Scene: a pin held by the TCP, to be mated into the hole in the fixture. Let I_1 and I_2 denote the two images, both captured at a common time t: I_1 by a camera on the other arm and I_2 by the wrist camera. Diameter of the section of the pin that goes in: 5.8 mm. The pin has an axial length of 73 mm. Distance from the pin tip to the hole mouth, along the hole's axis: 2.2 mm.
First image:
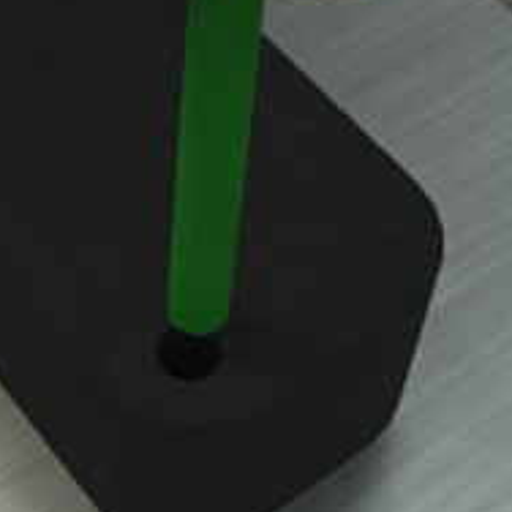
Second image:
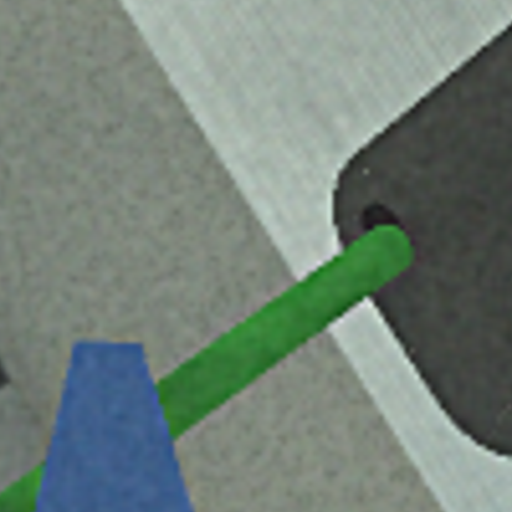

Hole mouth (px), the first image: [189, 351]
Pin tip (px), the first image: [197, 309]
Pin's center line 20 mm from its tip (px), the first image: [211, 164]
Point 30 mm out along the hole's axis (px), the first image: [203, 159]
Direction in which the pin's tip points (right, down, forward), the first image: [-0.05, 0.68, 0.73]
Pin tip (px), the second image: [390, 247]
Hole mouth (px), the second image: [381, 228]
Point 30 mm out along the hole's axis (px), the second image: [189, 337]
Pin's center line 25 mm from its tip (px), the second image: [250, 349]
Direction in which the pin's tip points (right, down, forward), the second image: [0.68, -0.46, 0.57]
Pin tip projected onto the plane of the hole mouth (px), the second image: [404, 240]
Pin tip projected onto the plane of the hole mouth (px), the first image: [196, 322]
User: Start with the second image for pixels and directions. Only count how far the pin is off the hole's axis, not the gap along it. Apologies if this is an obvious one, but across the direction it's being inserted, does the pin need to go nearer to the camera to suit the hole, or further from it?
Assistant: further
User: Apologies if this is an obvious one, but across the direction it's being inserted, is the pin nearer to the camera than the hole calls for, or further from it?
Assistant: nearer
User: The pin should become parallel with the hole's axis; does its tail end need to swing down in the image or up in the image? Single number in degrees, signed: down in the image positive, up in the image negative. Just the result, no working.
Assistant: -4
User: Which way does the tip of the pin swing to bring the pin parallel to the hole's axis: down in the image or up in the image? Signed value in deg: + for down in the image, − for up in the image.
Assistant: 4
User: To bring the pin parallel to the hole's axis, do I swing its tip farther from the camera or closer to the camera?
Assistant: Closer
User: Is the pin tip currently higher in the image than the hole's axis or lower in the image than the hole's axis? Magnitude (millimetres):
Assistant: 2.4 mm lower
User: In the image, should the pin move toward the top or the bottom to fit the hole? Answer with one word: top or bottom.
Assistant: top
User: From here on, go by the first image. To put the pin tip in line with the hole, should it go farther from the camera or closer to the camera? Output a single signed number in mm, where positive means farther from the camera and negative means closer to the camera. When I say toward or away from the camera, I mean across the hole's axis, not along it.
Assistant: -3.3
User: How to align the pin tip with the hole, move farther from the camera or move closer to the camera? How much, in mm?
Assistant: 3.3 mm closer
